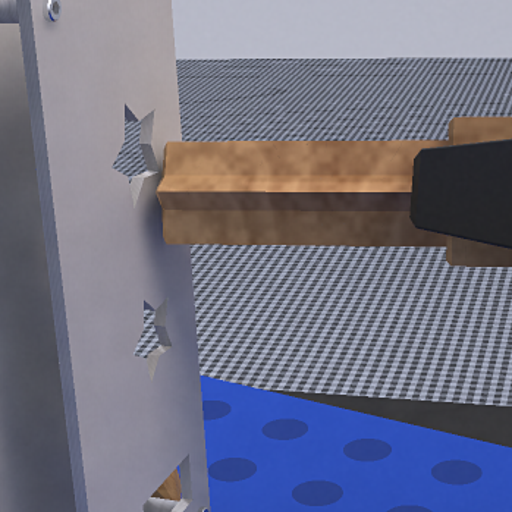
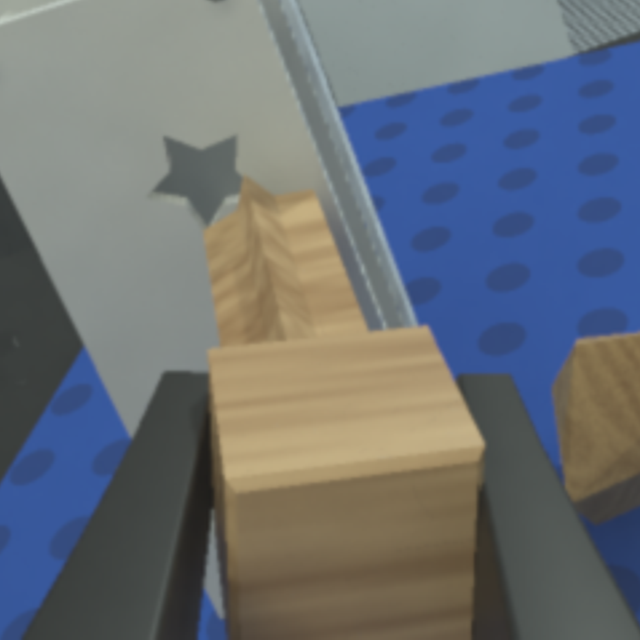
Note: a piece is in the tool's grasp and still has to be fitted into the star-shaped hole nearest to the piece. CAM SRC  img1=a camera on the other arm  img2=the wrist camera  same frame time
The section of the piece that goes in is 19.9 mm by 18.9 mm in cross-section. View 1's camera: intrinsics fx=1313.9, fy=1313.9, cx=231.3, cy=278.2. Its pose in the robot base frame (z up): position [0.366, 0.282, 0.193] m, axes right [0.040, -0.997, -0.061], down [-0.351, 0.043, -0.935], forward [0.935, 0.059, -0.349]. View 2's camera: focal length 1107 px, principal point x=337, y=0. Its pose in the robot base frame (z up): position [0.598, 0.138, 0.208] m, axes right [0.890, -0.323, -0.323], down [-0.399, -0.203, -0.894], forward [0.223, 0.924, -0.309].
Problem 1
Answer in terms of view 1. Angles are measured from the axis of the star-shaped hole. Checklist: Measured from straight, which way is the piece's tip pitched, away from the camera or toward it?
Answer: The tip is pitched 11° toward the camera.

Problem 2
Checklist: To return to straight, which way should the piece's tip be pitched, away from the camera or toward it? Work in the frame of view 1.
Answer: The tip should be pitched 11° away from the camera.

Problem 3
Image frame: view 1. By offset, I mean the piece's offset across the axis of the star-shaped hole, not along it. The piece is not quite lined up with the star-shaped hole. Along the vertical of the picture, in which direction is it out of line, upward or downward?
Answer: Downward

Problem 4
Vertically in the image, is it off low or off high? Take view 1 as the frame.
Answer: Low

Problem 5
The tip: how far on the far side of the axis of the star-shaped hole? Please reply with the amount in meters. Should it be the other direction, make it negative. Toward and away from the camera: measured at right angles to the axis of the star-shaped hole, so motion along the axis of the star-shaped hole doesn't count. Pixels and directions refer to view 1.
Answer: 0.0101

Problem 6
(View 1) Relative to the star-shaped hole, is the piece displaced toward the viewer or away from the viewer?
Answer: Away from the viewer

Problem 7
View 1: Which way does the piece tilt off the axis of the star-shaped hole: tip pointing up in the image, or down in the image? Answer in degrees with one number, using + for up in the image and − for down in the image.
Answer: -3

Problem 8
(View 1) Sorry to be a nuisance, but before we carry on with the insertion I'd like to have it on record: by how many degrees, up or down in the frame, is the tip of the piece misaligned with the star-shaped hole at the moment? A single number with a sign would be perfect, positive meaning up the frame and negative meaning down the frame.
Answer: -3°

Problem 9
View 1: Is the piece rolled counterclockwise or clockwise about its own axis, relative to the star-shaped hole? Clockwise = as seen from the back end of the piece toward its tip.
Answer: clockwise
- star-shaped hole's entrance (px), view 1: x=137, y=152
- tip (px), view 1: x=167, y=193
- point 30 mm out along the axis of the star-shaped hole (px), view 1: x=285, y=159
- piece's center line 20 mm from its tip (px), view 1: x=267, y=193
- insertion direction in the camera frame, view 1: [-0.92, -0.08, 0.38]
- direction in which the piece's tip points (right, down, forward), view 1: [-0.98, -0.02, 0.20]
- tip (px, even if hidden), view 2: x=264, y=223
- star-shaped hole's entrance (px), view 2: x=203, y=180
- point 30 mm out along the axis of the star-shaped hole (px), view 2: x=178, y=280
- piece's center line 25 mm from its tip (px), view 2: x=284, y=300
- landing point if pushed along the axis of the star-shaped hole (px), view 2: x=264, y=218
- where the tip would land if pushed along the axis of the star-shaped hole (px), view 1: x=158, y=192

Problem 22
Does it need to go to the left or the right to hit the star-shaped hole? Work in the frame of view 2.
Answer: left

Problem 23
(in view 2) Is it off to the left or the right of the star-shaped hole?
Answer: right
